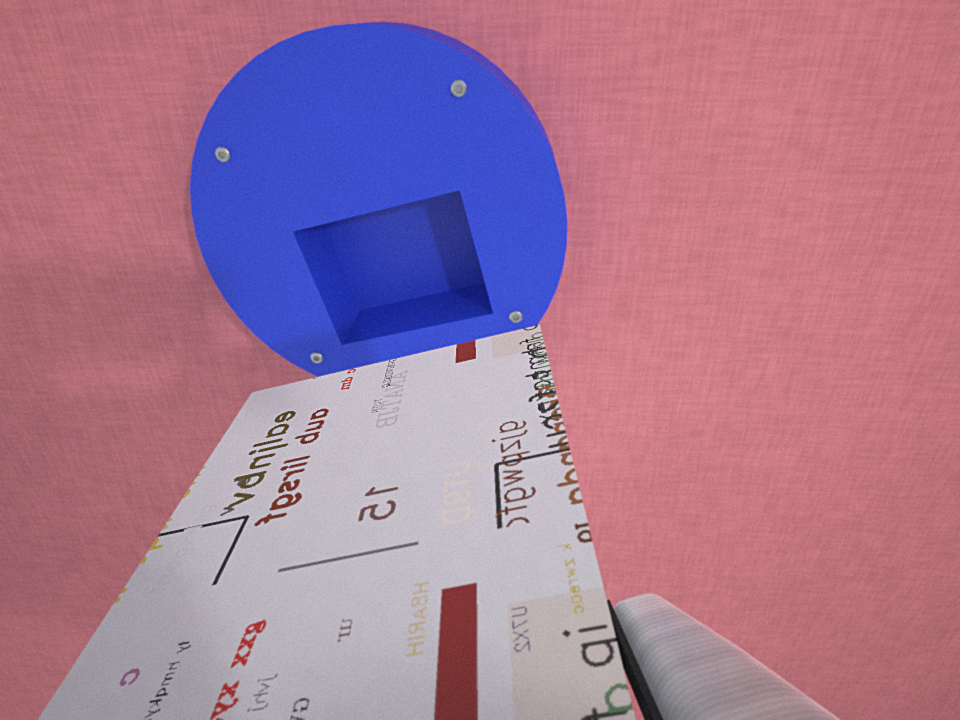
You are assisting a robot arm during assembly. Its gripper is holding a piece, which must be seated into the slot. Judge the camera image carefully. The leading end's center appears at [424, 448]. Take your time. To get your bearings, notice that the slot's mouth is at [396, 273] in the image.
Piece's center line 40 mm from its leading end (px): [397, 664]
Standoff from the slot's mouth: 89.0 mm
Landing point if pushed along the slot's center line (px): [463, 258]
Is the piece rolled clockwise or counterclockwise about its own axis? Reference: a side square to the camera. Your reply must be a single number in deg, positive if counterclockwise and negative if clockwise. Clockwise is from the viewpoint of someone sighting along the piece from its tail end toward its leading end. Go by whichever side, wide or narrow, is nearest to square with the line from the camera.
23
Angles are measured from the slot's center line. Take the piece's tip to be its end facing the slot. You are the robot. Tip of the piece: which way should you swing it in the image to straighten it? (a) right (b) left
a
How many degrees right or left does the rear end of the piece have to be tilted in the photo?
2° left.
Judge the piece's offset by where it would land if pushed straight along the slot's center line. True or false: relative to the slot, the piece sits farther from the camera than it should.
False
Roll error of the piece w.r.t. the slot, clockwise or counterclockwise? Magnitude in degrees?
0 degrees
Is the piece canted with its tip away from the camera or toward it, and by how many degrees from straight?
Tip away from the camera, 4°
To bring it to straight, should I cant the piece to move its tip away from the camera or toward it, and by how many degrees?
Tip toward the camera, 4°
